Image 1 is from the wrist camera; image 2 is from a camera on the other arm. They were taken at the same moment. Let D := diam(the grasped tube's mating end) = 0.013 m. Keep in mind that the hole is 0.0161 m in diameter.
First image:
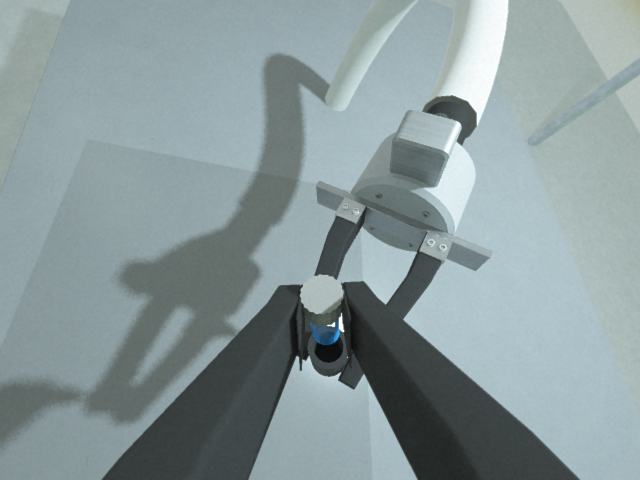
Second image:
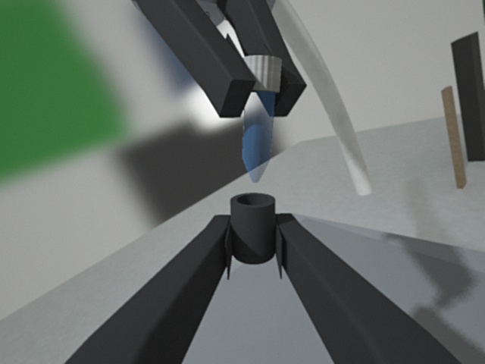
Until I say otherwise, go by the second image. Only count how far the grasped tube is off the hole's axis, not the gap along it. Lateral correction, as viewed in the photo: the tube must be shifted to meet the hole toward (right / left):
Left

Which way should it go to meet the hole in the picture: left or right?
Left

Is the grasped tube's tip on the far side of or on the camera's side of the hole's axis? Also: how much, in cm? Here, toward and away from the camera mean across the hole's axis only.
Camera's side, 0.1 cm

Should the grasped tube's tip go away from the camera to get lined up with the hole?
Yes

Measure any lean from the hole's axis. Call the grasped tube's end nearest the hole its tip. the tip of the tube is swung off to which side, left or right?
left

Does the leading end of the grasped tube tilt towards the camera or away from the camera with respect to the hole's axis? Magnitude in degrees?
Away, 3.5 deg

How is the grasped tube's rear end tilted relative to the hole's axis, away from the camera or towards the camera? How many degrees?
Towards, 3.5 deg
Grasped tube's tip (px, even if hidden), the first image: [327, 339]
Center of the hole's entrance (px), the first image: [328, 346]
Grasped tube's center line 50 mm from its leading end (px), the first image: [322, 296]
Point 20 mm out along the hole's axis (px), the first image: [328, 337]
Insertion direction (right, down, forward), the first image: [0.02, 0.53, 0.85]
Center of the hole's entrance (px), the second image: [252, 199]
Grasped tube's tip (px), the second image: [255, 181]
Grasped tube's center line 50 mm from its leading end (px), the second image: [261, 65]
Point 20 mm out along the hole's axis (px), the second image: [251, 159]
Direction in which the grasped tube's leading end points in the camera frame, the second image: [-0.04, 0.95, 0.30]
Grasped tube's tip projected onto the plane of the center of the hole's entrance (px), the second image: [255, 200]
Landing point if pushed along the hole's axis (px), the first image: [327, 343]

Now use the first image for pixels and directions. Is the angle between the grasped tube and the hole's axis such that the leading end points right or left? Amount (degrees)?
Right, 1.5 deg
